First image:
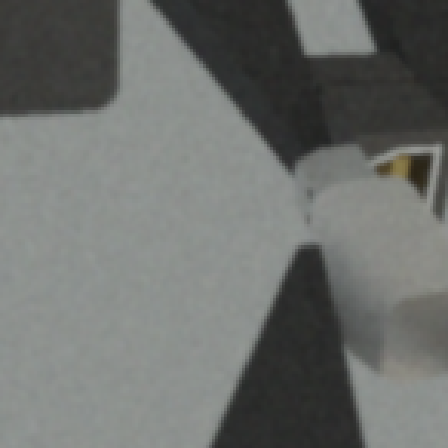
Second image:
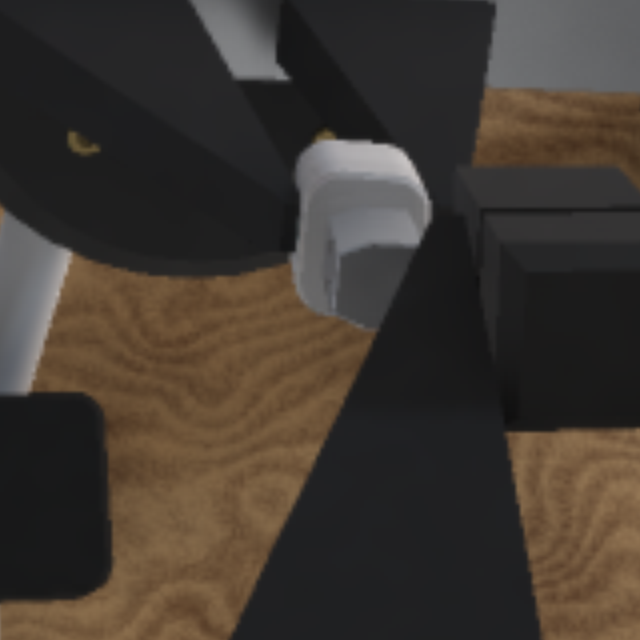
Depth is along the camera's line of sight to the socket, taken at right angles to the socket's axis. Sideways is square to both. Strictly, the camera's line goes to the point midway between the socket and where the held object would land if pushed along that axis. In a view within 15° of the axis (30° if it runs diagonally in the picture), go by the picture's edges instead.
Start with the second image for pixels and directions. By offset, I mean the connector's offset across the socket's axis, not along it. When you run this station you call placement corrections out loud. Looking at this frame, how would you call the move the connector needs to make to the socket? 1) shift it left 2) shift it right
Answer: 2
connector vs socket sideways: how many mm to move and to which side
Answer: 13 mm, right
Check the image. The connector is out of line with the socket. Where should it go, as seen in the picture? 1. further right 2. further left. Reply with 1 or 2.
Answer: 1
